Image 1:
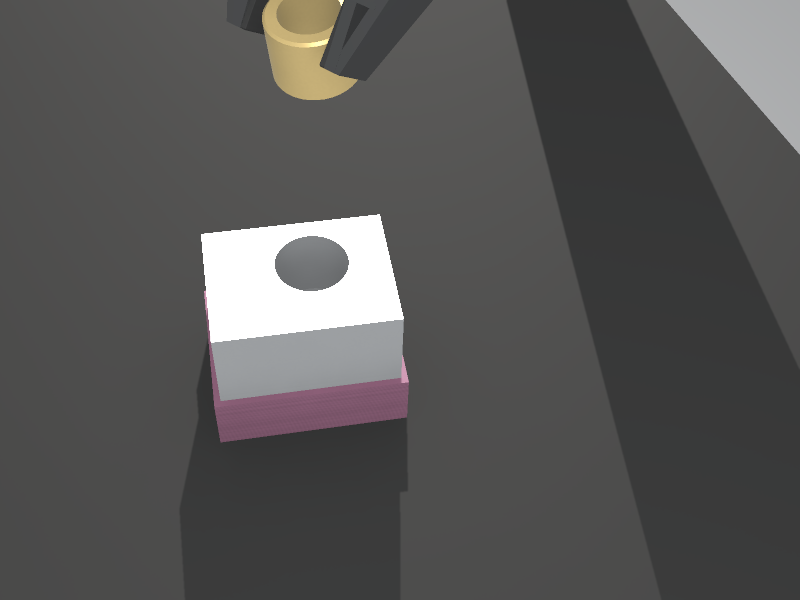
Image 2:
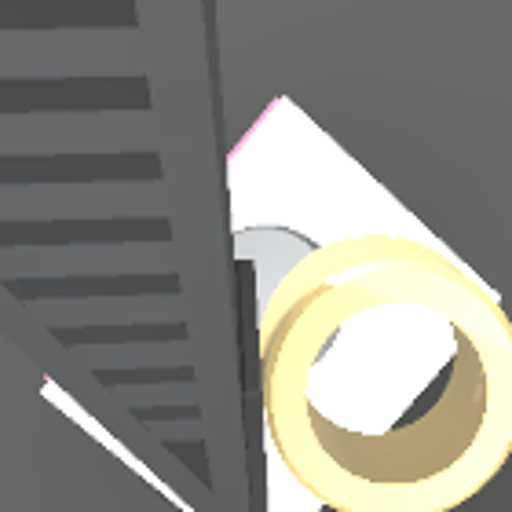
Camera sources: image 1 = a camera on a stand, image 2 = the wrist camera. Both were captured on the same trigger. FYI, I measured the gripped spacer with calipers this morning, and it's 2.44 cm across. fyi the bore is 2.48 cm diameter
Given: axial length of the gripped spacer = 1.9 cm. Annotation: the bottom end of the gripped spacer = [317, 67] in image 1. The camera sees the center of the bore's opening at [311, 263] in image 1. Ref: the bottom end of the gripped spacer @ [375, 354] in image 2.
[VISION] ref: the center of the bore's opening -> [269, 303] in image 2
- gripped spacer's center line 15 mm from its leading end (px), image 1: [311, 24]
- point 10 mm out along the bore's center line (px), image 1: [310, 242]
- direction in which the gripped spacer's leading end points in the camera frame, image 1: [0.05, 0.56, 0.83]
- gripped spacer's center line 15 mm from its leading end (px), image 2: [391, 386]
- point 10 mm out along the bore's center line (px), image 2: [271, 305]
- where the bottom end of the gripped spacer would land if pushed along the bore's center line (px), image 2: [321, 320]
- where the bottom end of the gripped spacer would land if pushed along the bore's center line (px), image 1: [325, 280]

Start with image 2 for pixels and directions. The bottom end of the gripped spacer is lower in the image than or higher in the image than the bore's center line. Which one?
lower

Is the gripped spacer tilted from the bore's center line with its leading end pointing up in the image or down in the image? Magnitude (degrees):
up, 8 degrees

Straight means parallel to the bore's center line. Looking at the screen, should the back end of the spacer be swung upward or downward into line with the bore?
upward

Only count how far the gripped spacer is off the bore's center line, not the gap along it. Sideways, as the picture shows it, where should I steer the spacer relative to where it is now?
Further left

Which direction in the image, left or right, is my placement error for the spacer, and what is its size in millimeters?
Right, 9 mm
